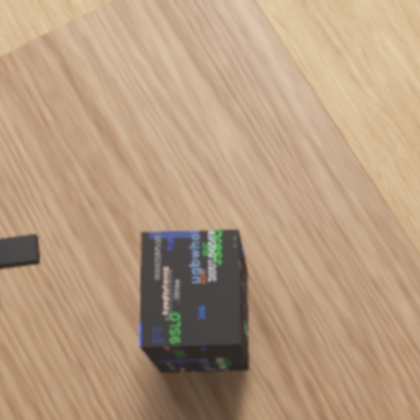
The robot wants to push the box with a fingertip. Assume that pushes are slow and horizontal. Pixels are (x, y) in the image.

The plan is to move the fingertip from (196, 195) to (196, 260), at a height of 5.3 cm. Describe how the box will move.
It slides along with almost no turn.
